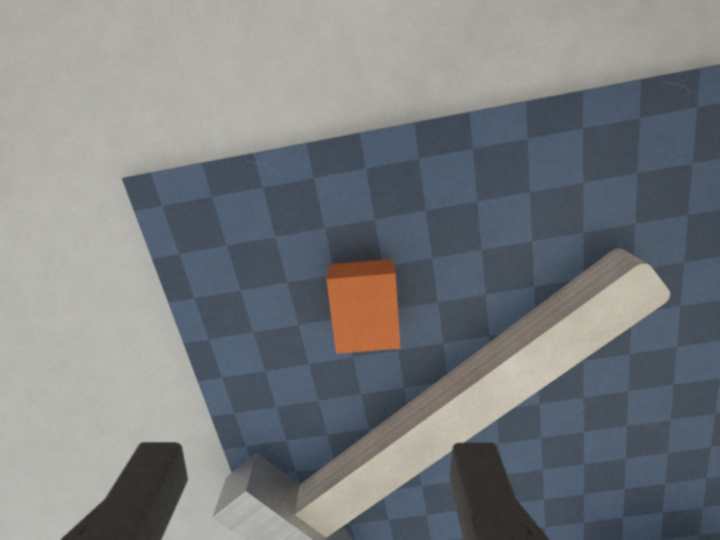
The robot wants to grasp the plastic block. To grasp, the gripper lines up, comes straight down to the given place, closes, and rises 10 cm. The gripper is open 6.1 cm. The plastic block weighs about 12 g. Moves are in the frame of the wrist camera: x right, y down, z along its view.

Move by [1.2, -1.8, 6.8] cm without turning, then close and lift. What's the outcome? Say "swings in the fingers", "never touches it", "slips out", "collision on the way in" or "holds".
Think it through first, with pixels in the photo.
Open fingertips: [285, 338] and [445, 338]
Their height above the table: 2.2 cm
Way in: clear.
Between the pads: nothing. They close 0.6 cm short of it.
Answer: never touches it

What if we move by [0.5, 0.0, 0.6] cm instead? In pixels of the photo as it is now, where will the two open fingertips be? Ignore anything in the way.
[216, 451] and [466, 451]

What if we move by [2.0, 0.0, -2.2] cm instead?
[247, 514] and [584, 514]

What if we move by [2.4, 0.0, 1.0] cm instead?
[294, 444] and [535, 444]

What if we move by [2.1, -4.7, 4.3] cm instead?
[300, 260] and [487, 260]

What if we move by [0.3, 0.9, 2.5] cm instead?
[229, 455] and [442, 456]

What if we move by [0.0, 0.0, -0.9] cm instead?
[169, 480] and [459, 480]
